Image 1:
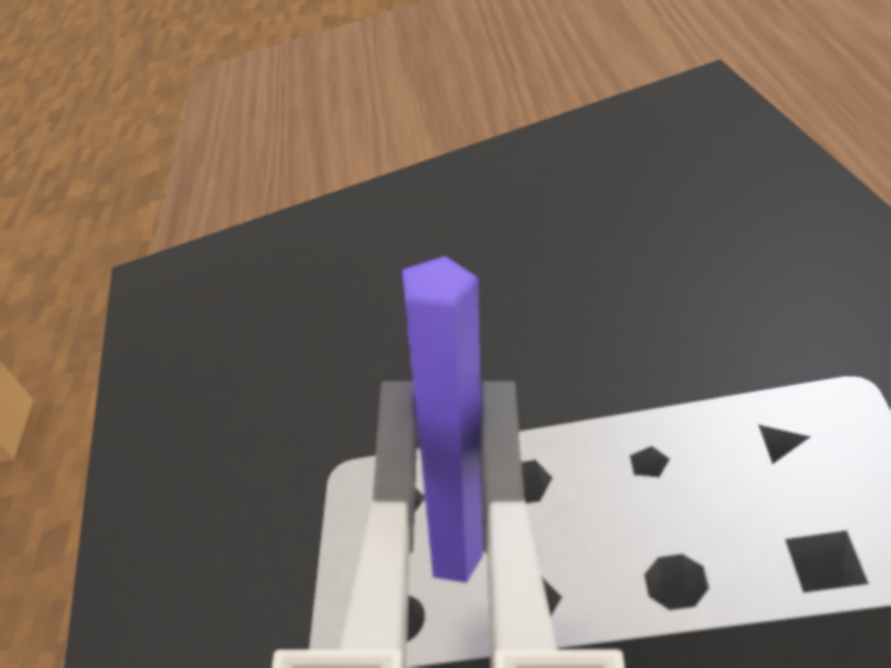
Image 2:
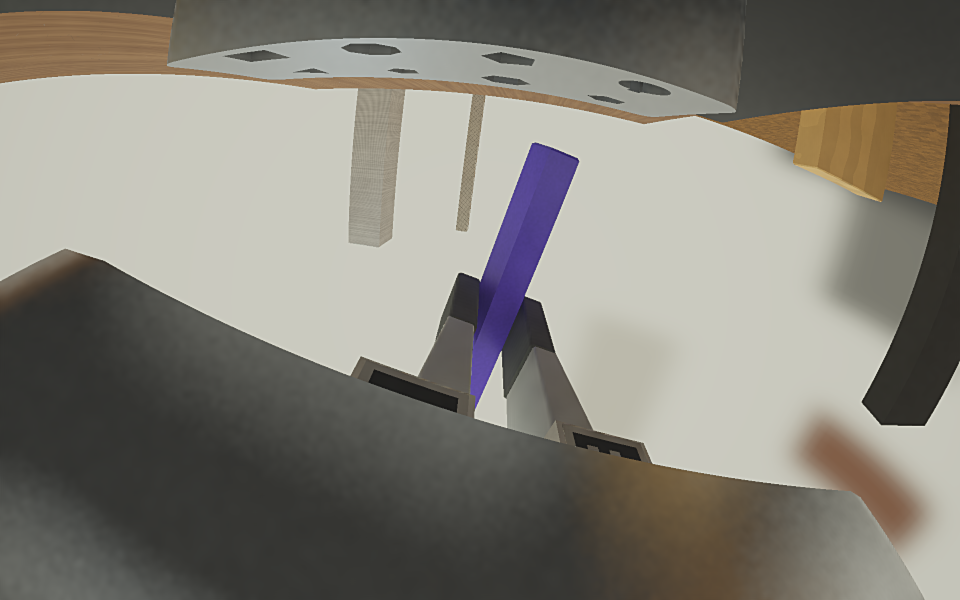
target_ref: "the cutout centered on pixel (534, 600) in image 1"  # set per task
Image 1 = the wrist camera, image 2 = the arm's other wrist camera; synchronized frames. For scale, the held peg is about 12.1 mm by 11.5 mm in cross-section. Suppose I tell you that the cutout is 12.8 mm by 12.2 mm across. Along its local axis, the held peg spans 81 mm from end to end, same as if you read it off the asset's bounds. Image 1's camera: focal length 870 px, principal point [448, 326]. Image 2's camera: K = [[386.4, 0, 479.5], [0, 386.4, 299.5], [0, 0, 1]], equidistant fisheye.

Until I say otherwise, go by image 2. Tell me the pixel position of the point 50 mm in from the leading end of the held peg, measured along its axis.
[487, 331]

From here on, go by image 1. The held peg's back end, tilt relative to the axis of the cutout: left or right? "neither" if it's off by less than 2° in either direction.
right

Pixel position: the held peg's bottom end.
[454, 561]

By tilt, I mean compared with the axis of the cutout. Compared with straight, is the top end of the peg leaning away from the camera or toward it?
Toward

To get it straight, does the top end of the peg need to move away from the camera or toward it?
Away

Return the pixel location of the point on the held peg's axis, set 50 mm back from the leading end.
[445, 411]

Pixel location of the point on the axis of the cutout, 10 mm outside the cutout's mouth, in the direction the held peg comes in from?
[526, 578]

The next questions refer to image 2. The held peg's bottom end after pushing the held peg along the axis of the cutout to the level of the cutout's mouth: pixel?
[570, 70]

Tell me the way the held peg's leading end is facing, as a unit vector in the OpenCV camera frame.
[0.33, -0.86, -0.38]

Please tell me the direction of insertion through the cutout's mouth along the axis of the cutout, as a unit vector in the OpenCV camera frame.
[0.13, -0.91, -0.40]

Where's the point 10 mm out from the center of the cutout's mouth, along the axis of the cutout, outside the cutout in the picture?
[504, 100]

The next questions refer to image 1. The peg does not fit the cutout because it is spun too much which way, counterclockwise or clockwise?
counterclockwise

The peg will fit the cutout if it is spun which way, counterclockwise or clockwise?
clockwise

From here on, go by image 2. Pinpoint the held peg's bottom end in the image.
[558, 150]

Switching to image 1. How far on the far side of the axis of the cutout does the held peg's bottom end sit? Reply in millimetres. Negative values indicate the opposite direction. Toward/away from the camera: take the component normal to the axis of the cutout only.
5

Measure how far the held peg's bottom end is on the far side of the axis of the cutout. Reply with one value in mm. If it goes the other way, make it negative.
5

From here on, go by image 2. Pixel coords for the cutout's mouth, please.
[509, 59]

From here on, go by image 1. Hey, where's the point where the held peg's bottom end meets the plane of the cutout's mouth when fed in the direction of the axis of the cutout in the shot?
[474, 606]
